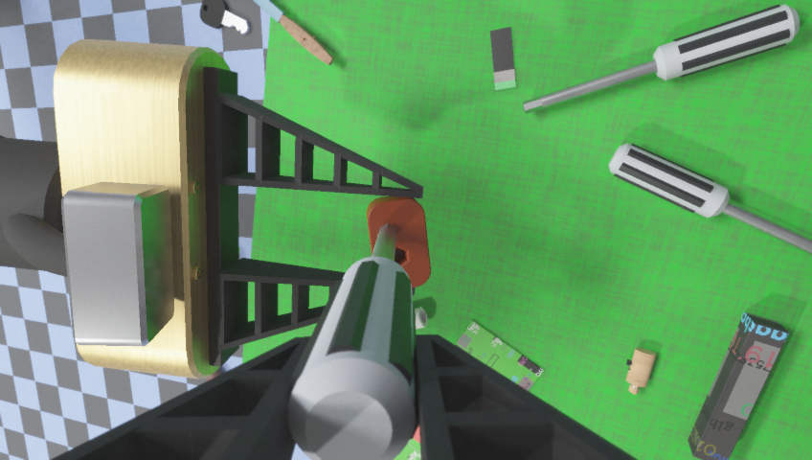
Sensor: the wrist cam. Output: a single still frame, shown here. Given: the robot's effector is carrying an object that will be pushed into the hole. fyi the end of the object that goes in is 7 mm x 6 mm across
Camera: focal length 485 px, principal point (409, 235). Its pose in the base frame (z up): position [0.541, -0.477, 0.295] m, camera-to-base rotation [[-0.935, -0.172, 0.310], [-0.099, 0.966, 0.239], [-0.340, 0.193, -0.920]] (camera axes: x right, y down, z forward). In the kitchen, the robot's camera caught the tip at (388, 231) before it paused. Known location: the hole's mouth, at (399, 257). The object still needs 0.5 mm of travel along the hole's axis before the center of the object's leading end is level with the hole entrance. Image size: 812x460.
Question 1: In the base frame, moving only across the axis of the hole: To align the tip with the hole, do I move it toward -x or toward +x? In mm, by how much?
-x, 5 mm
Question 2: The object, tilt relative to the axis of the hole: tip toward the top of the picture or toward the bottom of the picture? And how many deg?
up, 1 degree
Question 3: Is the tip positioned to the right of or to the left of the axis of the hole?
left
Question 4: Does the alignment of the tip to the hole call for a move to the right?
yes
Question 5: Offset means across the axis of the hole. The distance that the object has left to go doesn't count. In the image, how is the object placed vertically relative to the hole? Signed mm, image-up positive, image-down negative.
+10 mm
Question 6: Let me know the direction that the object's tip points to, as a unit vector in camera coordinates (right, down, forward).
[0.00, -0.21, 0.98]
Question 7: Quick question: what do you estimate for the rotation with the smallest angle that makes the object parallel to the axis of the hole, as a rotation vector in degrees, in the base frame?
[1, -7, 0]
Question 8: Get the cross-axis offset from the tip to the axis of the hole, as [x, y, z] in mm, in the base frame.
[-4.8, 9.9, -1.8]
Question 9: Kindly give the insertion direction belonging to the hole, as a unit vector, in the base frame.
[0.45, 0.06, -0.89]
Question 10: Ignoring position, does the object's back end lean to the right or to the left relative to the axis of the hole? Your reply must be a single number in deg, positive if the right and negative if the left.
-7
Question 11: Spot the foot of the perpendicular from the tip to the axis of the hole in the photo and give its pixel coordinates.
(399, 257)
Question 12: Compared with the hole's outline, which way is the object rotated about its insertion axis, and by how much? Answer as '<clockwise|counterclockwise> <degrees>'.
clockwise 6
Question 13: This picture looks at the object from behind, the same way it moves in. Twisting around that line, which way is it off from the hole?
Clockwise.
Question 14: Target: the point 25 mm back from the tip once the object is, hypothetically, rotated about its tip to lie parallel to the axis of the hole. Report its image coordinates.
(394, 245)
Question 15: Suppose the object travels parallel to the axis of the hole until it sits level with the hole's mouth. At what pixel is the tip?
(388, 231)
